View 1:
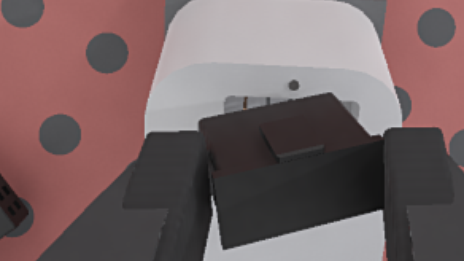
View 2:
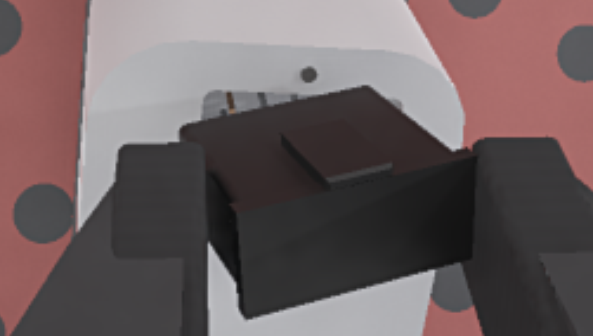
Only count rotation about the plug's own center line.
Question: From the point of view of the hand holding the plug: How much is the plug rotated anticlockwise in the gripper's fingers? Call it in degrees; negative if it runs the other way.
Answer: 4
